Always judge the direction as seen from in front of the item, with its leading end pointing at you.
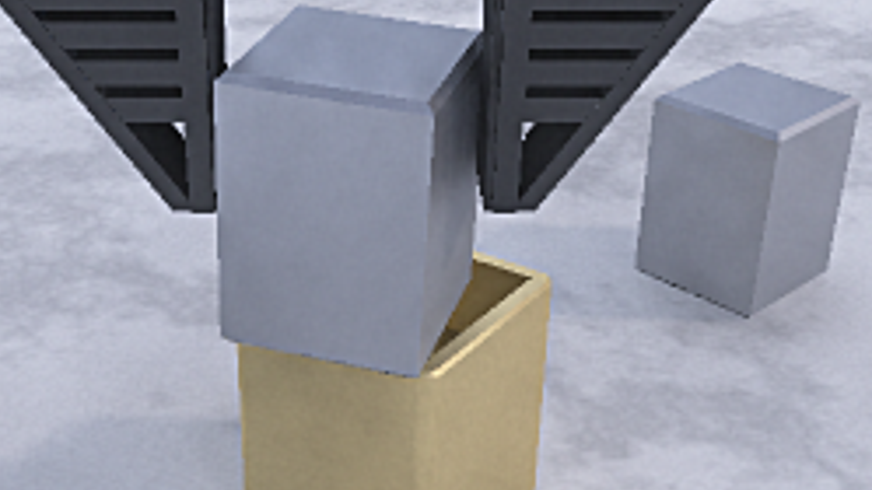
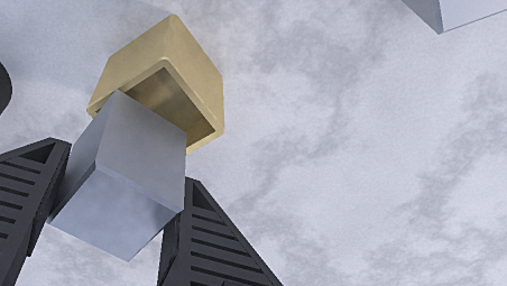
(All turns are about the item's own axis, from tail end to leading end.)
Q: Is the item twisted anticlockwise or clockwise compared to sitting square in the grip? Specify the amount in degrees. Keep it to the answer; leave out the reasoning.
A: Anticlockwise, 18°
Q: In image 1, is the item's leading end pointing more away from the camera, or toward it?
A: Away
